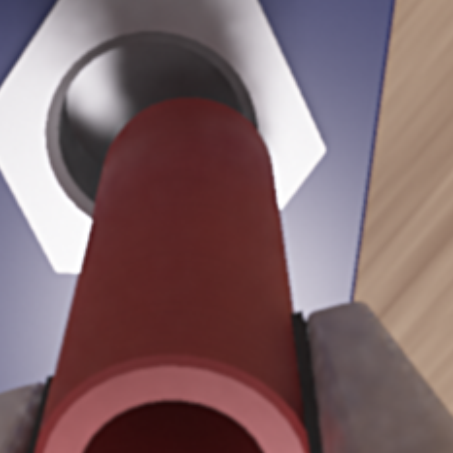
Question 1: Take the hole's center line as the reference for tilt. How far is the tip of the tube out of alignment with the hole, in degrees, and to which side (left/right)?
2 degrees, right
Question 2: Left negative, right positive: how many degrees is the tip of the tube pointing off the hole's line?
2°
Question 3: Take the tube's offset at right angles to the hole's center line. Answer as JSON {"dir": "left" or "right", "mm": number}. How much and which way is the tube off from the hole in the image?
{"dir": "right", "mm": 6}
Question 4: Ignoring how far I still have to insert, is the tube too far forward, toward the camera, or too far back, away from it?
It's too far back.
